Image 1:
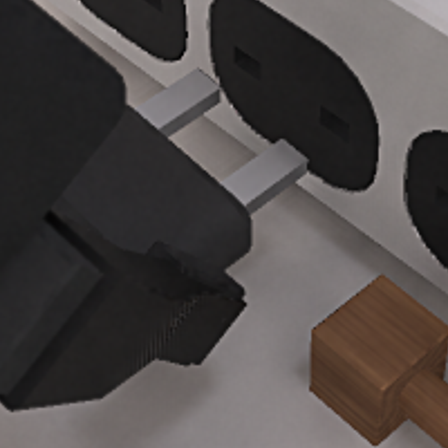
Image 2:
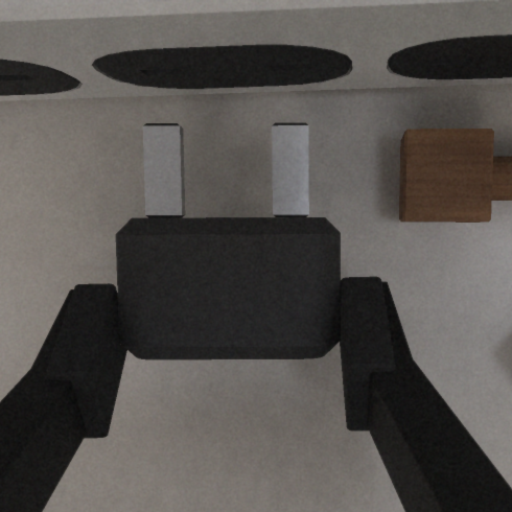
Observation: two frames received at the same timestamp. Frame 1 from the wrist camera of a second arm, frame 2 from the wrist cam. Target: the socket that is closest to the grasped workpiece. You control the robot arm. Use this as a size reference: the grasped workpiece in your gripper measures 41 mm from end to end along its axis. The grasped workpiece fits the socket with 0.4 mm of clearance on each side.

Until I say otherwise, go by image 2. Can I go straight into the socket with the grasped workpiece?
Not yet. Roll the grasped workpiece 5 degrees anticlockwise, as seen from its tail end. Then push it straight in.
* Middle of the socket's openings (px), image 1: (289, 93)
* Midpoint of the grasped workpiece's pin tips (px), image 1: (252, 118)
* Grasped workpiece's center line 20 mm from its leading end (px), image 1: (166, 178)
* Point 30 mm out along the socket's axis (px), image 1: (164, 180)
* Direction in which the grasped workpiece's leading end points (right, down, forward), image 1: [0.69, -0.50, 0.52]
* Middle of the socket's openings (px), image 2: (226, 69)
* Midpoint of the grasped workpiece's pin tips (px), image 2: (226, 124)
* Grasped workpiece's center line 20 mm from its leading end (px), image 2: (228, 240)
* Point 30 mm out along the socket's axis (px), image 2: (231, 245)
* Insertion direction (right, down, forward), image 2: [-0.02, -0.99, -0.11]
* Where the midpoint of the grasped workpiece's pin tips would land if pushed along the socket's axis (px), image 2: (225, 70)
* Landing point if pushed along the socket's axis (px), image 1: (289, 93)
